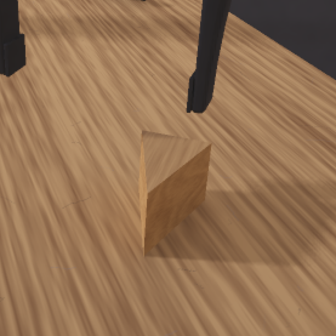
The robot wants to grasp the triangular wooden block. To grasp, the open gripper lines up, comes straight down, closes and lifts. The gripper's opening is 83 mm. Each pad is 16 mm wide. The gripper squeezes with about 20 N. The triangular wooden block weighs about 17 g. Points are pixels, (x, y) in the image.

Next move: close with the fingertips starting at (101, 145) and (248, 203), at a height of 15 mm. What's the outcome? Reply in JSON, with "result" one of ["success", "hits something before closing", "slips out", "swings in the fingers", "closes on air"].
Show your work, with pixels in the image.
Way in: clear.
The fingers overlap it by 18 mm from their tips.
Width at the pads: 31 mm
Once gripped, the pads press on it head-on.
Weight: about 17 g
Center of mass: (165, 183), 12 mm horizontally from the middle of where it's gripped
The pads can hold that.
Answer: {"result": "success"}
